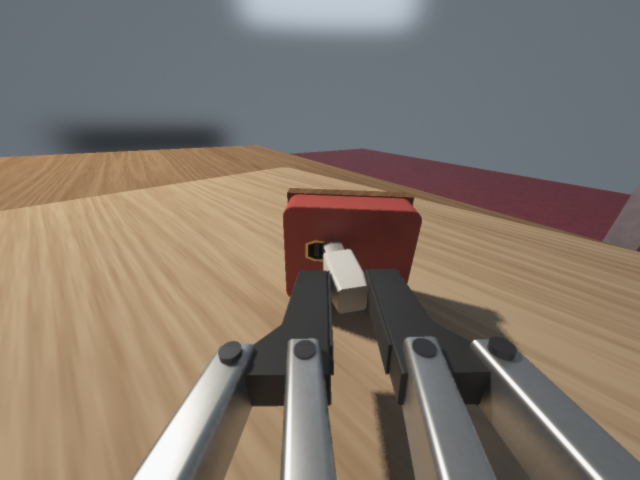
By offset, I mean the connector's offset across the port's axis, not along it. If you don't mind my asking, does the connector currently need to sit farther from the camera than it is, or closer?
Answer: farther
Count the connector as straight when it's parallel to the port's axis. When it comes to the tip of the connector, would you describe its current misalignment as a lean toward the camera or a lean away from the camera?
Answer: Toward
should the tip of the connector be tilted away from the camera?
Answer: yes
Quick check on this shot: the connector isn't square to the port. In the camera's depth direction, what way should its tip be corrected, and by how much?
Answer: Away from the camera, 3°
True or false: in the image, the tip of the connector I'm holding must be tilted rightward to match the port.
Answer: True
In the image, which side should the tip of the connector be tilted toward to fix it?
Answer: Right
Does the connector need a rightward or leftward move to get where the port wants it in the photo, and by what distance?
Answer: Leftward, 6.1 mm
